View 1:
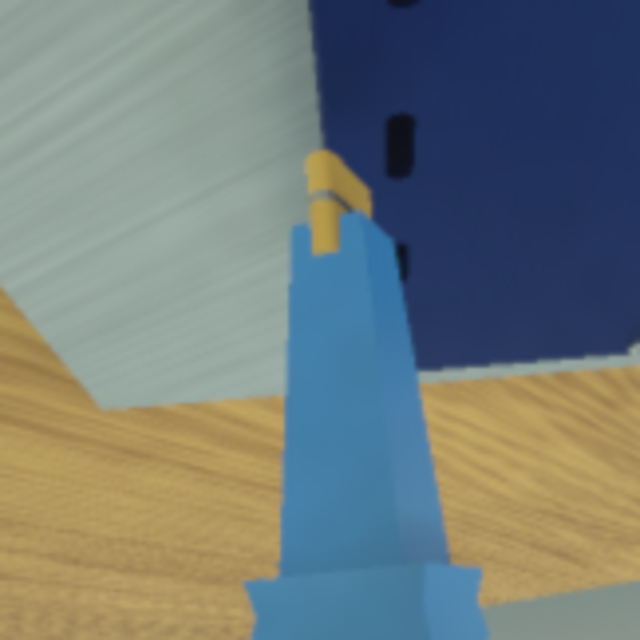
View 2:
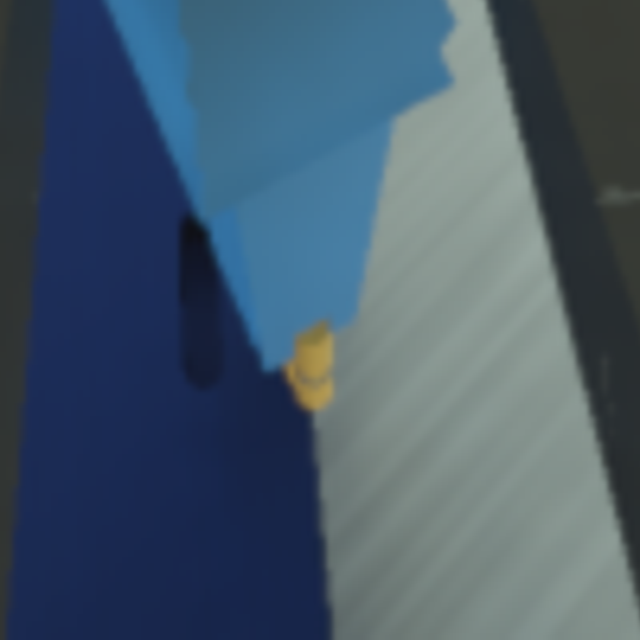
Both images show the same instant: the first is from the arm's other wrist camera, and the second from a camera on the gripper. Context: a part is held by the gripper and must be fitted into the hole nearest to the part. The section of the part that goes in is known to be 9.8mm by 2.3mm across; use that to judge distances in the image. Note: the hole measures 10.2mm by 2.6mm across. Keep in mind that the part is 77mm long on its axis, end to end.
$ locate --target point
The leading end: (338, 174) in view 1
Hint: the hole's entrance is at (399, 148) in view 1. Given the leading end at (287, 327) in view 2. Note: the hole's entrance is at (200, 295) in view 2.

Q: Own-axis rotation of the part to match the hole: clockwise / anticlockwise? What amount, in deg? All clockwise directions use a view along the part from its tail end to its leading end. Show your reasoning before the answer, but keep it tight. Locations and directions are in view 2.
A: Across its leading end, its midline runs from (271, 336) to (302, 318)
Matched to the hole, that would run from (269, 328) to (304, 325)
So it's rolled about 22° anticlockwise
Answer: Clockwise, 22 degrees

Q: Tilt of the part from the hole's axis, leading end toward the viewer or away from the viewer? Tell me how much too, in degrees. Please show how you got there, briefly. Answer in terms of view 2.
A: If it were straight, the part would be seen about 17° from end-on
It's seen about 23° from end-on
Its tail end leans 23 - 17 = 6° away from the viewer, so its leading end points toward the viewer
Answer: Toward, 6 degrees

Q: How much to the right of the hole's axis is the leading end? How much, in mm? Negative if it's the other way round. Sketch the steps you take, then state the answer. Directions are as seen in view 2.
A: Leading end at (287, 327), hole at (200, 295)
Gap along the axis ≈ 4.3 mm
Pushed straight in, it lands at (289, 351)
Its miss has a component of 81.0 px to the right
Scale that way ≈ 15.41 px/mm
Offset = 81.0 / 15.41 = 5.3 mm
Answer: +5.3

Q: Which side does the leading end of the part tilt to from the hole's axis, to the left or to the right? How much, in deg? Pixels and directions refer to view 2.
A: Left, 1 degree

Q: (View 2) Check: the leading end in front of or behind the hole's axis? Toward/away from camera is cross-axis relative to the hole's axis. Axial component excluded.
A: In front

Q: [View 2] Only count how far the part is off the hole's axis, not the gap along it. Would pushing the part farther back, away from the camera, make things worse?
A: No
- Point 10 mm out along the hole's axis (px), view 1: (410, 250)
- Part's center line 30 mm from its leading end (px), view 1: (366, 532)
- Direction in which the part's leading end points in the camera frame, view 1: [-0.08, -0.98, 0.16]
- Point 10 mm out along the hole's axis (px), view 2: (189, 236)
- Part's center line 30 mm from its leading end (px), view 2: (267, 54)
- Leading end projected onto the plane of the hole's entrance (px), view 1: (335, 128)
